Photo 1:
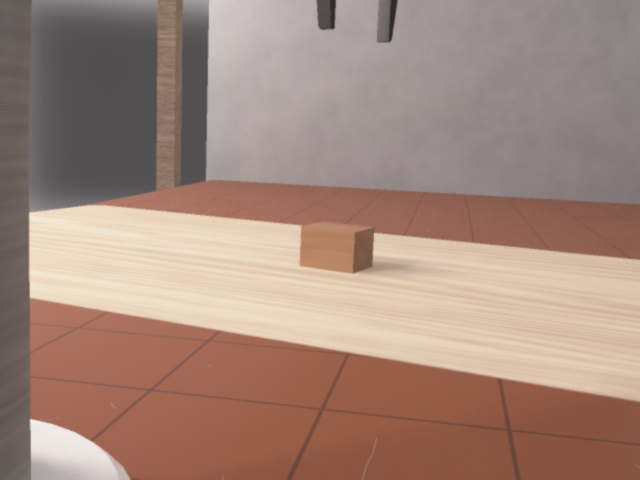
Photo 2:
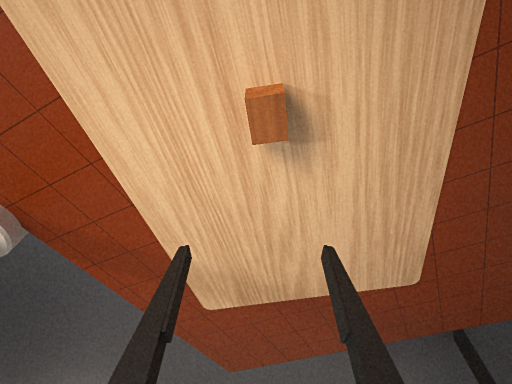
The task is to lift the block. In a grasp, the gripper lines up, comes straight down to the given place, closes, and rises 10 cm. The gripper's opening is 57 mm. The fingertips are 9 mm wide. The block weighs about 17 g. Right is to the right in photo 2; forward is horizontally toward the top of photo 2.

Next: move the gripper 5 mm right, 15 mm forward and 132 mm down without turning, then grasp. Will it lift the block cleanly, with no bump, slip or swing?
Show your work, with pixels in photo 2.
Open fingertips: (227, 109) and (298, 109)
Their height above the table: 8 mm
Way in: clear.
The fingers overlap it by 17 mm from their tips.
Width at the pads: 29 mm
Once gripped, the pads press on it about 5° from head-on.
Weight: about 17 g
Center of mass: (267, 114), 2 mm horizontally from the middle of where it's gripped
The pads can hold that.
Answer: Yes.

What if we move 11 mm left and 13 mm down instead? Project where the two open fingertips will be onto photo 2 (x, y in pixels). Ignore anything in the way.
(172, 229) and (293, 230)

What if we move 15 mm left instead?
(157, 251) and (288, 251)

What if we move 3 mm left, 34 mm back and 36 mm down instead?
(205, 241) and (297, 241)

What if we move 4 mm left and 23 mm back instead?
(190, 282) and (307, 282)
